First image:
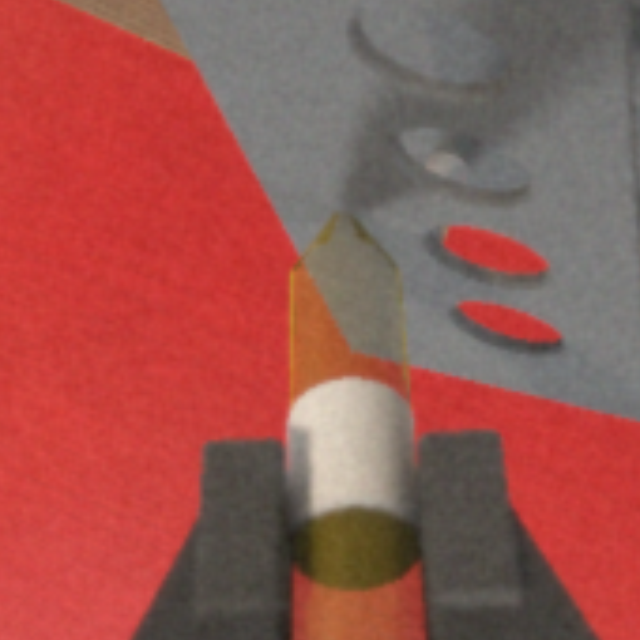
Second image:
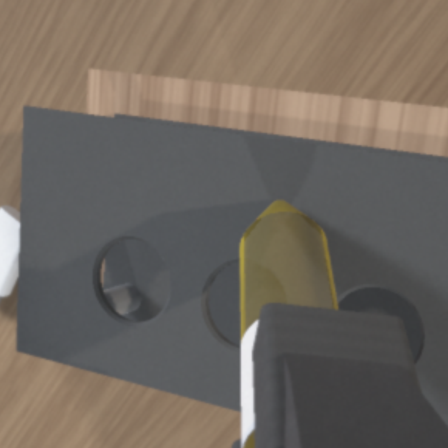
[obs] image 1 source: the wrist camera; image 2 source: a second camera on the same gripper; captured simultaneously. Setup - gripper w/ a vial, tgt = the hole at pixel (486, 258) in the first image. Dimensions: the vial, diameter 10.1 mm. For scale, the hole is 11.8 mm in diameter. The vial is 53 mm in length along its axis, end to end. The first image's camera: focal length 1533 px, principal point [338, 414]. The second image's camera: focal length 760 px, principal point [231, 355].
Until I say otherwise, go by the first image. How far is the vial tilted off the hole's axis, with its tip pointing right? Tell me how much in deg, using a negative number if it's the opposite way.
-15
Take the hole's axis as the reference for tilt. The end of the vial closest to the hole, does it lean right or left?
It leans left.
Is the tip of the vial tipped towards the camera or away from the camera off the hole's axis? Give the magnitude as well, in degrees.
32 deg away
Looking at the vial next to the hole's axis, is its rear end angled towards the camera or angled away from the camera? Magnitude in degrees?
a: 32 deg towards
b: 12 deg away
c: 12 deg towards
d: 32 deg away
a
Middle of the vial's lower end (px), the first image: [342, 221]
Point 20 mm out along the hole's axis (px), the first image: [421, 455]
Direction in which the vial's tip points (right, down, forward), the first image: [-0.02, -0.71, 0.70]
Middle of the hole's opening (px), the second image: [244, 306]
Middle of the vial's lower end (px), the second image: [279, 208]
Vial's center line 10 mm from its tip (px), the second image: [283, 254]
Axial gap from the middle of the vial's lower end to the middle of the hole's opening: 0.9 mm
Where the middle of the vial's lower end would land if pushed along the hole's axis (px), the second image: [282, 208]
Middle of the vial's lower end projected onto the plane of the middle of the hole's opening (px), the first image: [345, 213]
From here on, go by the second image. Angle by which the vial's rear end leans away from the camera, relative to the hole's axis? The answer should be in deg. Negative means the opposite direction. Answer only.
-12
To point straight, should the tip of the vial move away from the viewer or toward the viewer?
toward
